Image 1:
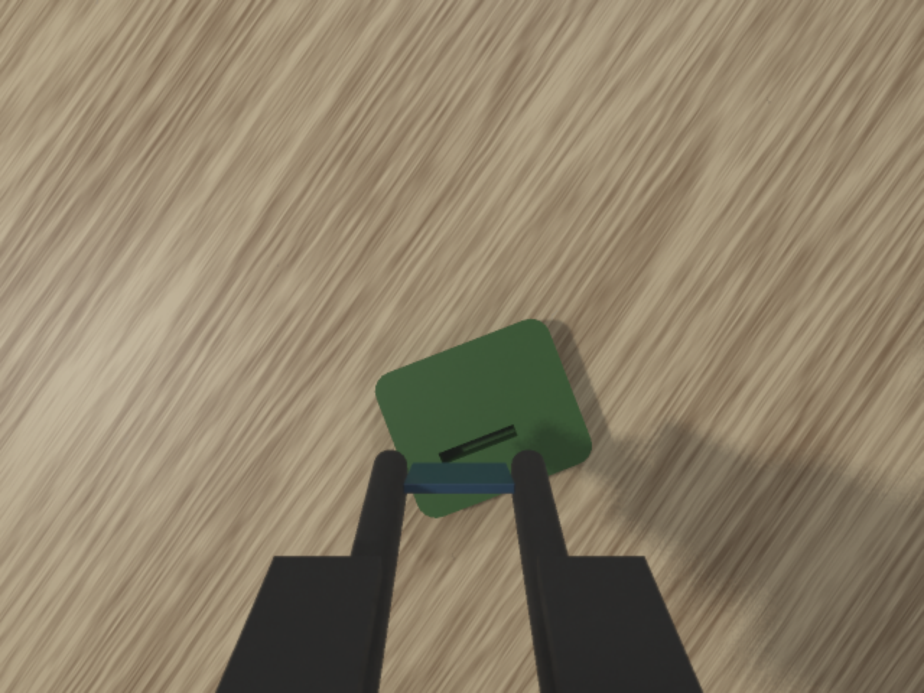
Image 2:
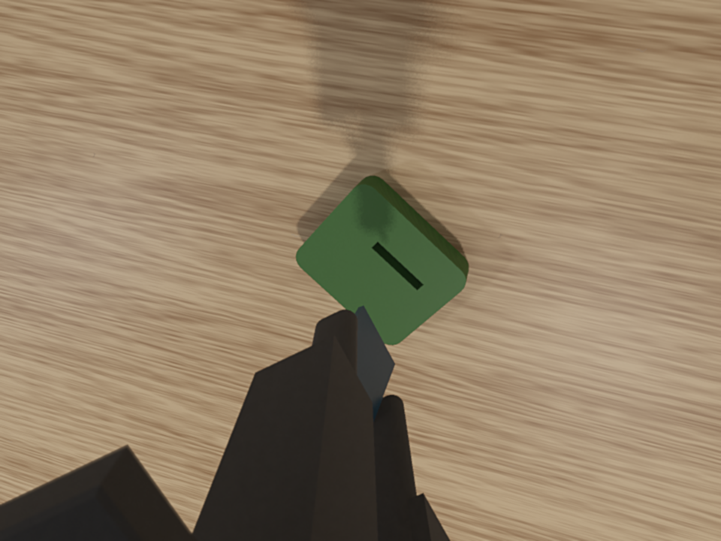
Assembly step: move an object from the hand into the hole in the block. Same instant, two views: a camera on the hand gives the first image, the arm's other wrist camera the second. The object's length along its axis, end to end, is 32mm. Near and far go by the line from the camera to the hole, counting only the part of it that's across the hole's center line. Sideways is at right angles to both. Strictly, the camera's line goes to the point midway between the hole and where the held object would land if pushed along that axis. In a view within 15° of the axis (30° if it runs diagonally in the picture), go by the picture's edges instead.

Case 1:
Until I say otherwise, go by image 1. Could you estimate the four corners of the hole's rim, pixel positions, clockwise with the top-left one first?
[438, 453], [513, 424], [517, 435], [442, 465]

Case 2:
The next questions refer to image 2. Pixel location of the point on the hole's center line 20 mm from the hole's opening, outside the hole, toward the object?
[386, 287]

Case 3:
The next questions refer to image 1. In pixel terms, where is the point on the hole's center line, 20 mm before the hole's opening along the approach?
[479, 453]

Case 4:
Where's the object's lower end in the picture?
[459, 466]

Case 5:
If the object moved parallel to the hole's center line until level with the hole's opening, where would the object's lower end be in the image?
[459, 444]

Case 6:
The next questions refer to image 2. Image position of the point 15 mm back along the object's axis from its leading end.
[366, 359]

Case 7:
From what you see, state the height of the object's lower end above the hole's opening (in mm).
46.5

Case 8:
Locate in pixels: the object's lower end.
[377, 335]

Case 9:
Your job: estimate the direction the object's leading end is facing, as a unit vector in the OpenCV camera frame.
[0.26, -0.40, 0.88]

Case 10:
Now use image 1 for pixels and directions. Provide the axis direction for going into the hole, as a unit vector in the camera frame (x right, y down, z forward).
[0.00, 0.01, 1.00]

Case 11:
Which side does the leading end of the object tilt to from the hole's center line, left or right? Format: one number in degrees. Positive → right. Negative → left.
0

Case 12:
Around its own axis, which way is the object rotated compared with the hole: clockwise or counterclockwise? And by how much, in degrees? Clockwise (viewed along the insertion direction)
21 deg clockwise

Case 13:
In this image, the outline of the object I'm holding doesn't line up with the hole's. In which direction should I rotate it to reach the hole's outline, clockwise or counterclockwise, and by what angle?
Counterclockwise, 21°.

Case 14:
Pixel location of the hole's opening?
[478, 444]

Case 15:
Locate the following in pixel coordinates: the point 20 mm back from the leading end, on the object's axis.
[459, 479]

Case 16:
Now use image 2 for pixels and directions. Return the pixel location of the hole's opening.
[397, 266]

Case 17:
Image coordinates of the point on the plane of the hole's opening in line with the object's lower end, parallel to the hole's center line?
[403, 278]
